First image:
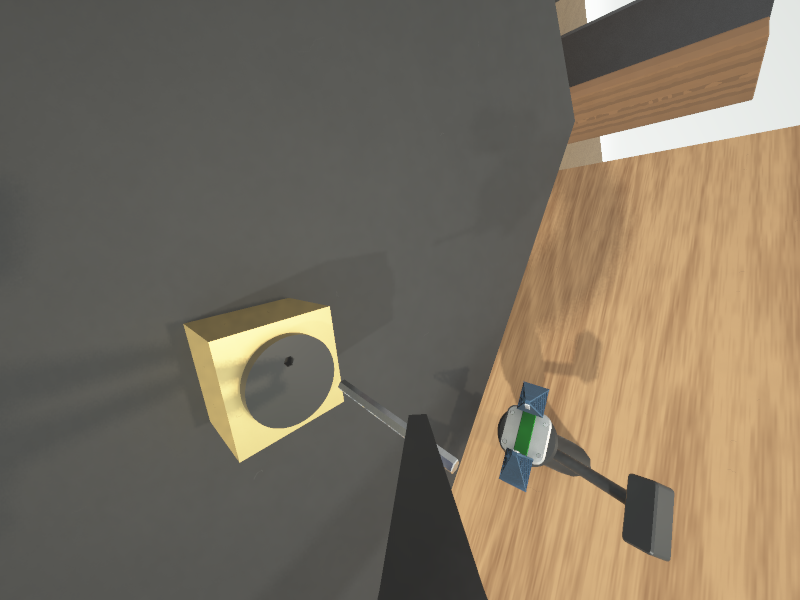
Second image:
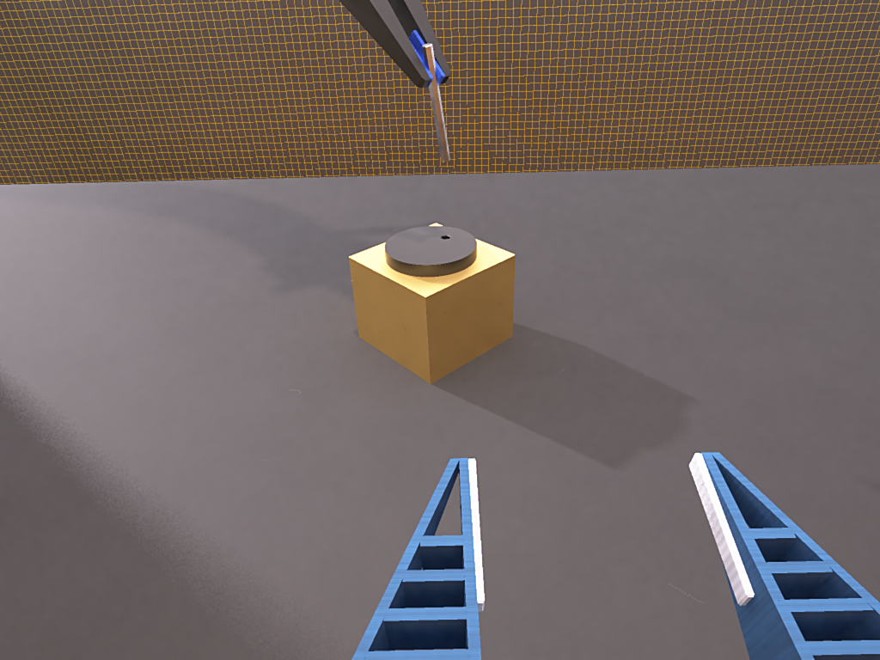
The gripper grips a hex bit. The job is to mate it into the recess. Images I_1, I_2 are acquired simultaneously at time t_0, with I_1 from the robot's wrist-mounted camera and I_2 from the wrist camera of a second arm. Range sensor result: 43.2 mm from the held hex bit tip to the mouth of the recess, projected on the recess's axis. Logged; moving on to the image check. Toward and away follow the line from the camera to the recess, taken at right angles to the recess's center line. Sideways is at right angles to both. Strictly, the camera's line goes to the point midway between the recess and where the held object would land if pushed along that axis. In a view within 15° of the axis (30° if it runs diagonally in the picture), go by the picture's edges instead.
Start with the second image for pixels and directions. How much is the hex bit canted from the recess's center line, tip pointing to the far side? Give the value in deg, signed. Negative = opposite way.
7
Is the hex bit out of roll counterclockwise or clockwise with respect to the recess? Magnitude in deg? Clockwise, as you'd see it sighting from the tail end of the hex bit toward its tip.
Unclear from this view: somewhere between 24 deg clockwise and 5 deg counterclockwise. I'd look again from closer, or from another side.
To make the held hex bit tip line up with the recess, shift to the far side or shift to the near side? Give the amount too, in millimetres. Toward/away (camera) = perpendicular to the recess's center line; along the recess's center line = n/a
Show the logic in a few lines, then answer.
The second image: tip at (445, 161), recess at (445, 237)
The first image: tip at (342, 384), recess at (289, 361)
Let g be the gap along the axis, d the offset away from the second image's camera, and s the offset to the right in the second image
s ≈ 1.6 mm
In the second image it looks 38.7 mm out along the axis: 0.91 g + 0.4 d = 38.7
In the first image it looks 24.0 mm out along the axis: 0.52 g - 0.85 d - 0.07 s = 24.0
Solving: g = 43.3 mm, d = -1.9 mm
Final answer: Far side, 1.9 mm
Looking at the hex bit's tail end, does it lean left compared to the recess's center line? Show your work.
Tip at (445, 161)
50 mm back along its center line: (429, 59)
If it were straight, that would be at (442, 55)
The difference has a component of 13.1 px left
At about 2.15 px/mm, that's 13.1 / 2.15 = 6.1 mm
Its tail end leans asin(6.1 / 50) = 7° that way, so its tip points right
Final answer: Yes
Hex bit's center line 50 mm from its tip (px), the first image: (438, 454)
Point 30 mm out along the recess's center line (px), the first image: (320, 377)
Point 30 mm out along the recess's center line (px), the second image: (443, 184)
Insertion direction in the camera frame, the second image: [0.04, 0.84, 0.54]
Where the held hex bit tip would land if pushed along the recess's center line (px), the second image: (448, 238)
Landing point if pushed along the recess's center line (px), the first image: (294, 359)
